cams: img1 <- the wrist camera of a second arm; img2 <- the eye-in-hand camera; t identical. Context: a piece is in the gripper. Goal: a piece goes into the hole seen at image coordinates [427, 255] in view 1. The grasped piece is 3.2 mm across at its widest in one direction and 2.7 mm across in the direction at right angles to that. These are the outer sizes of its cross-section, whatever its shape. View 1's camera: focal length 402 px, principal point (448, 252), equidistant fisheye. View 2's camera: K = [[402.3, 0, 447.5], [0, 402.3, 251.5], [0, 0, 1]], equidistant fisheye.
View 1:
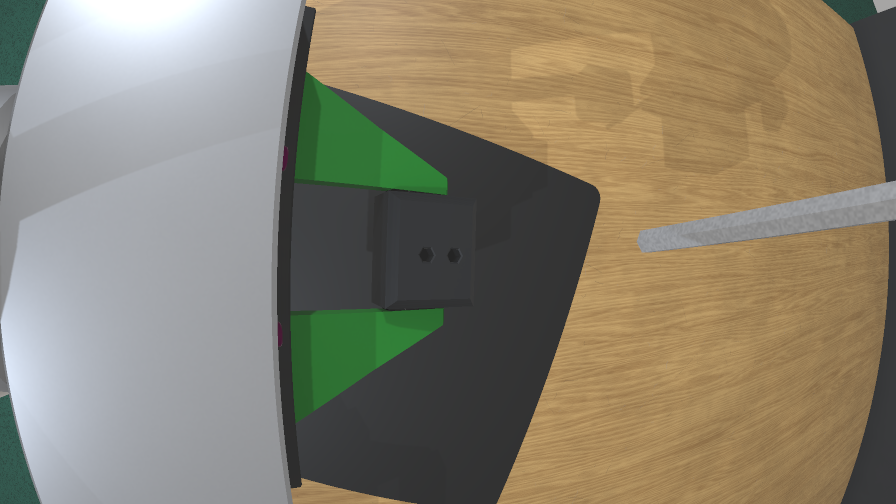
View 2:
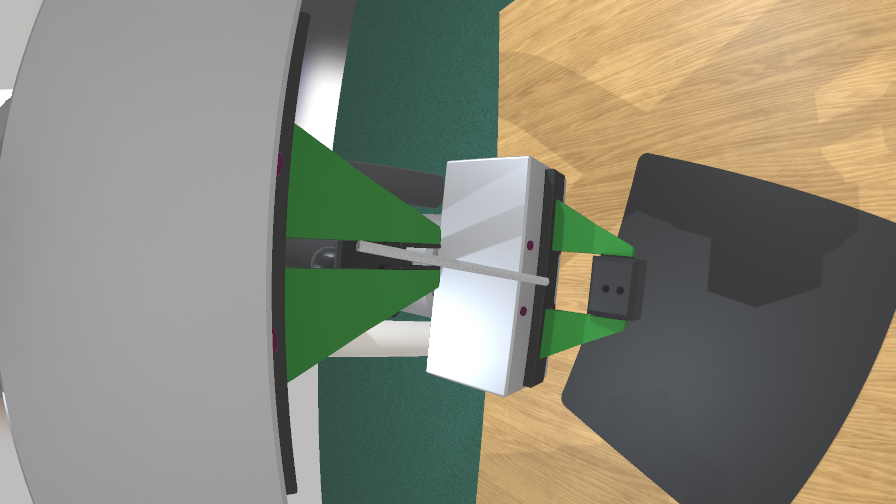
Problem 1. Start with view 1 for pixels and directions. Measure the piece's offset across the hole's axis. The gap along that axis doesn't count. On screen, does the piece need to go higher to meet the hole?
No
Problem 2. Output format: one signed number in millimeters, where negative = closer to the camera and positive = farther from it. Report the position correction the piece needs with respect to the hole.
-3.1
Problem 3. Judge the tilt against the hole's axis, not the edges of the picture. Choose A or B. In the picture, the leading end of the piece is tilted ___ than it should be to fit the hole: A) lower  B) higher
A
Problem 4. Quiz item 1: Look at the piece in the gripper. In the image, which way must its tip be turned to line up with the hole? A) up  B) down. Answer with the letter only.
A
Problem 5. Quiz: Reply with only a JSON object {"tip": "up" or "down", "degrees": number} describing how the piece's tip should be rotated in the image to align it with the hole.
{"tip": "up", "degrees": 5}
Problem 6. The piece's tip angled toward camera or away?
away
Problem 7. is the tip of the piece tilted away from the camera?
yes
